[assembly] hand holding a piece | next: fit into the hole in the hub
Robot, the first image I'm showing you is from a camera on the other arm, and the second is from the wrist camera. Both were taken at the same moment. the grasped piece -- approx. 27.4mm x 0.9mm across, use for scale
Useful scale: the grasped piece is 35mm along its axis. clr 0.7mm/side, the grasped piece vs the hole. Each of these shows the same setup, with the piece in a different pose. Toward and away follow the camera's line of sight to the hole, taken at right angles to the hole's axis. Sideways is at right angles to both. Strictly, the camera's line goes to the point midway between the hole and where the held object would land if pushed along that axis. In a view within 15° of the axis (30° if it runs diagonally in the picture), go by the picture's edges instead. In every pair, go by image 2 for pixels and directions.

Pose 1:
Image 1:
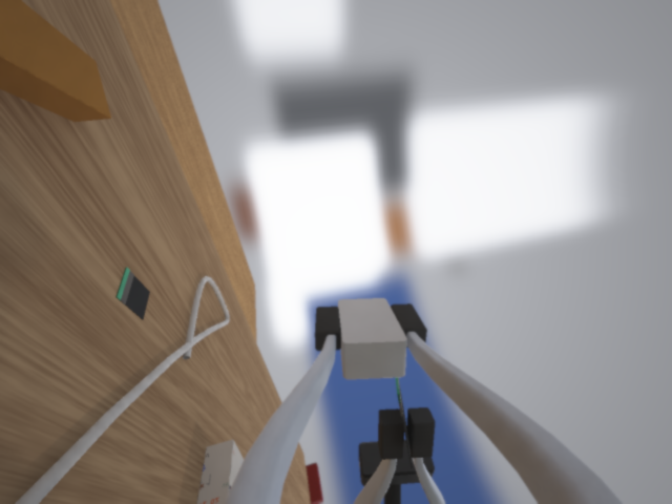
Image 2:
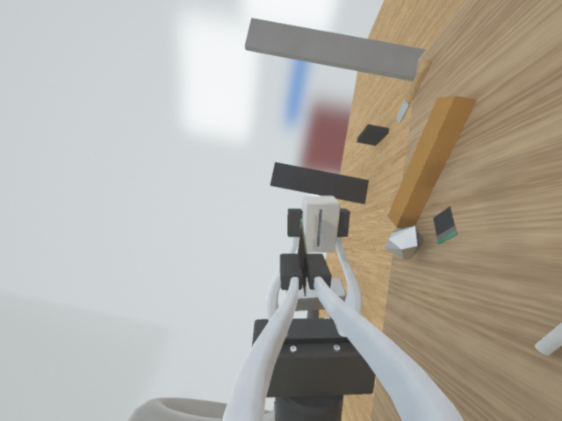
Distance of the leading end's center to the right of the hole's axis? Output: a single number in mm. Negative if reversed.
-11.4
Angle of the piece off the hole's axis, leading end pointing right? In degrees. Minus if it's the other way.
+11.8
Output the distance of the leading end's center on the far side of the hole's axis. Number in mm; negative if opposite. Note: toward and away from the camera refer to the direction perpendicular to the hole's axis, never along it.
-4.7
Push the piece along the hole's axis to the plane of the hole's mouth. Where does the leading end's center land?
(302, 229)
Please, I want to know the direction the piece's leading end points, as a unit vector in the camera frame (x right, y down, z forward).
[0.13, -0.45, 0.89]
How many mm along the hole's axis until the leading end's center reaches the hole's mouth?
12.6 mm

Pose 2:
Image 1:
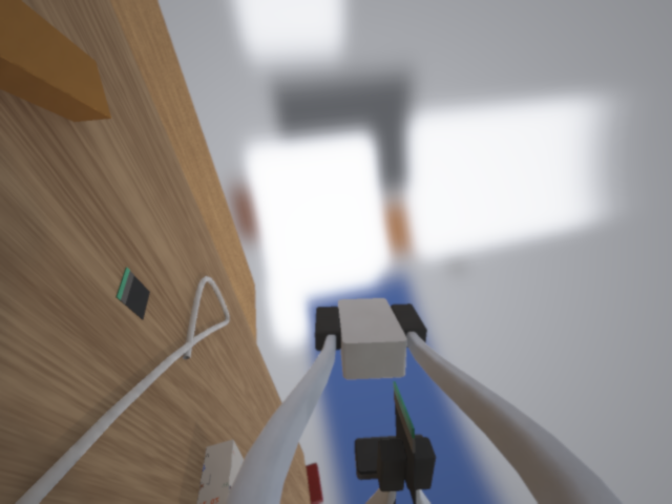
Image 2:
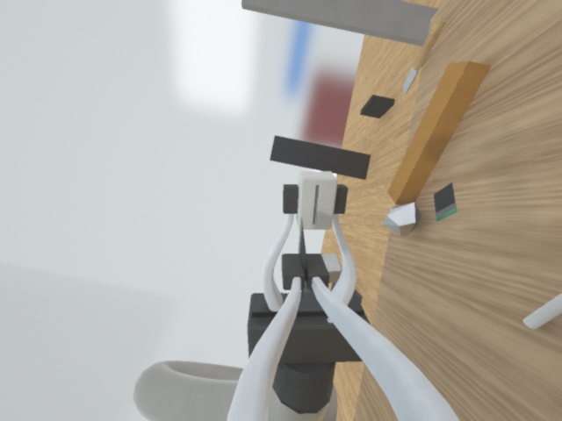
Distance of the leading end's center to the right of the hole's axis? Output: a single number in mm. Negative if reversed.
-15.4
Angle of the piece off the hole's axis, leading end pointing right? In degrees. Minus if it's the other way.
+4.6
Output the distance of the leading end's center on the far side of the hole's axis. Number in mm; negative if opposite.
+8.7
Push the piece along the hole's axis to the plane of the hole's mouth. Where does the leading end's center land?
(297, 223)
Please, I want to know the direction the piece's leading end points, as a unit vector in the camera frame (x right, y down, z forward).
[0.01, -0.53, 0.85]
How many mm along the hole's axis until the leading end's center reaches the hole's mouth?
15.5 mm

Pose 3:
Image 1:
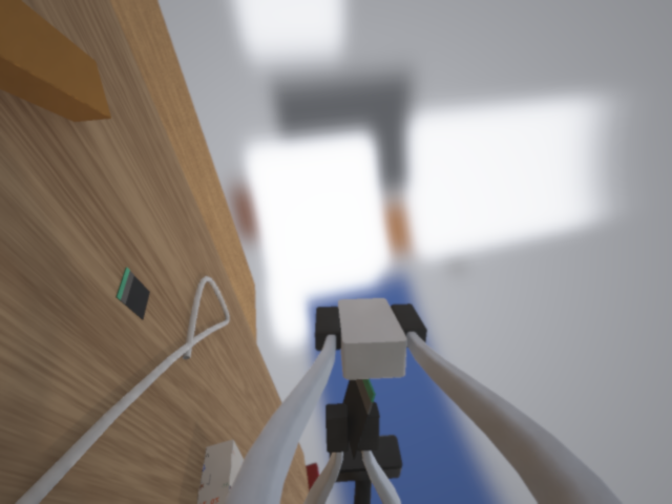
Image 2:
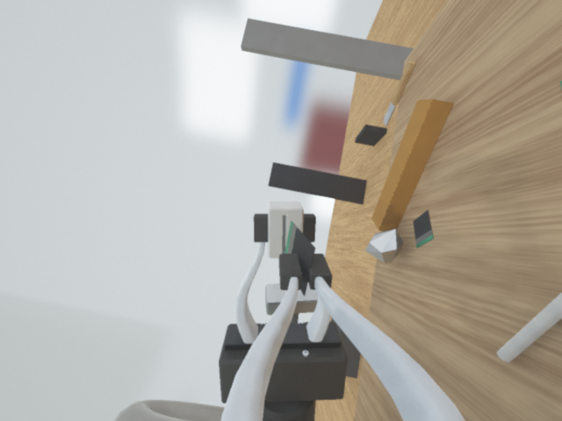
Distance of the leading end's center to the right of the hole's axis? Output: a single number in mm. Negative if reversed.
+1.7
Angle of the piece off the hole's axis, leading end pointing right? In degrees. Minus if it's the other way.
-14.1
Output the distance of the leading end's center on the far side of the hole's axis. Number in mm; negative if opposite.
-1.1
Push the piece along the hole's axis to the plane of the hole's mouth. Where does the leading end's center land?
(286, 233)
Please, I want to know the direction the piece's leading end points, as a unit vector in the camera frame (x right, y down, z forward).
[-0.28, -0.33, 0.90]
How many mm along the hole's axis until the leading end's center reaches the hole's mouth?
11.6 mm

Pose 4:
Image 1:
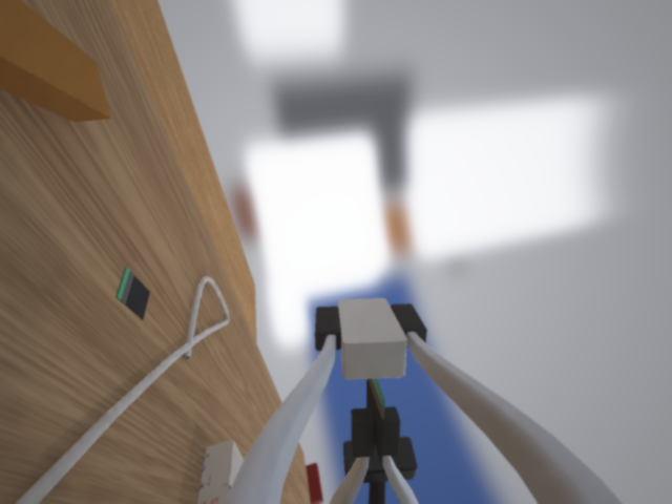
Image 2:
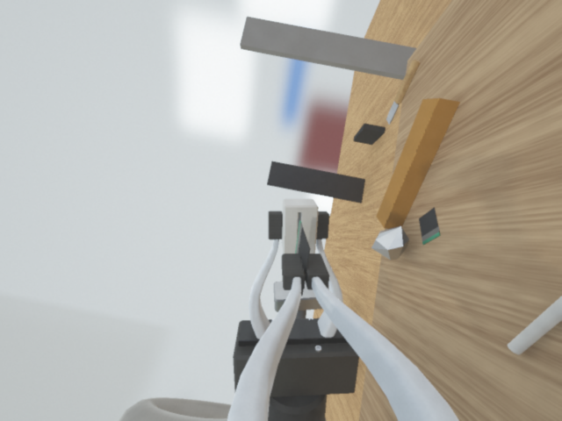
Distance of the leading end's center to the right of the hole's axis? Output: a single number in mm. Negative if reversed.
-2.5
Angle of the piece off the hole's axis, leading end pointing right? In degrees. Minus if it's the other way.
0.0
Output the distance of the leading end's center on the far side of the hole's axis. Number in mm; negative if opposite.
-1.0
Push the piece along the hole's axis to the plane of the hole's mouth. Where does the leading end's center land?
(295, 231)
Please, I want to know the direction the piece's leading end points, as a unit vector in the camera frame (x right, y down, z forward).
[-0.05, -0.34, 0.94]
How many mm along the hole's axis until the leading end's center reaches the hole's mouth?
13.4 mm
